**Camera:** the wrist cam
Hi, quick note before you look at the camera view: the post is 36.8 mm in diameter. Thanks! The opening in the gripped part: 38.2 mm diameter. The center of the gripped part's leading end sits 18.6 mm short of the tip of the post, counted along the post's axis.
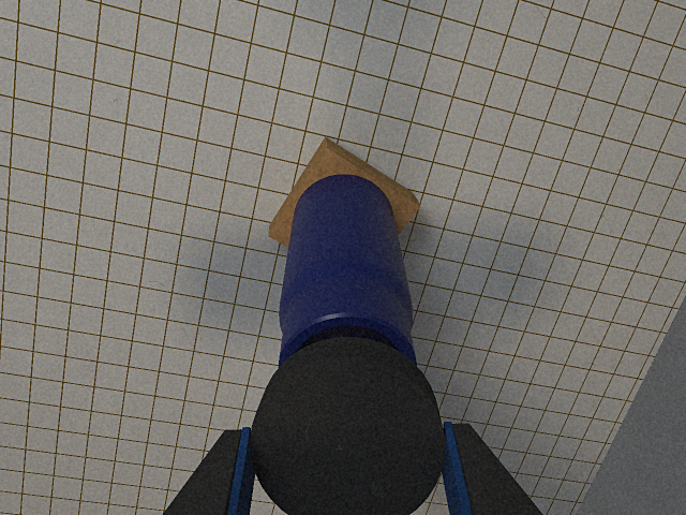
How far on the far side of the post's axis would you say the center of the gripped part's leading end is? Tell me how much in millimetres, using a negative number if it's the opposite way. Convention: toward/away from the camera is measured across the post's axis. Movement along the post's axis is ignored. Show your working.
Leading end at x=349, y=421, post at x=347, y=372
Gap along the axis ≈ 18.6 mm
Pushed straight on, it lands at x=347, y=370
Its miss has a component of 1.6 px toward the camera
Scale that way ≈ 3.0 px/mm
Offset = 1.6 / 3.0 = 0.5 mm
So: -0.5
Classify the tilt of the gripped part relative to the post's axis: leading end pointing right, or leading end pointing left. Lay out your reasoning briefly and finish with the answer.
Leading end at x=349, y=421
10 mm back along its center line: x=347, y=443
If it were straight, that would be at x=349, y=453
The difference has a component of 2.1 px left
At about 4.54 px/mm, that's 2.1 / 4.54 = 0.5 mm
Its back end leans asin(0.5 / 10) = 3° that way, so its leading end points right
So: Right
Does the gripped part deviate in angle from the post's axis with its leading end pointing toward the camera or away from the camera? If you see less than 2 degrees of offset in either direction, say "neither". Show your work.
Leading end at x=349, y=421
10 mm back along its center line: x=347, y=443
If it were straight, that would be at x=349, y=453
The difference has a component of 9.1 px toward the camera
At about 3.31 px/mm, that's 9.1 / 3.31 = 2.7 mm
Its back end leans asin(2.7 / 10) = 16° that way, so its leading end points away from the camera
So: Away
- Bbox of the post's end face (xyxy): [281, 317, 414, 422]
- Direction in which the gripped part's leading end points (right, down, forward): [0.03, -0.21, 0.98]
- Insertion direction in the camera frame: [-0.03, -0.47, 0.88]
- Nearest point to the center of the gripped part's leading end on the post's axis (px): x=349, y=423
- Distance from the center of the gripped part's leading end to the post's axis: 0.5 mm
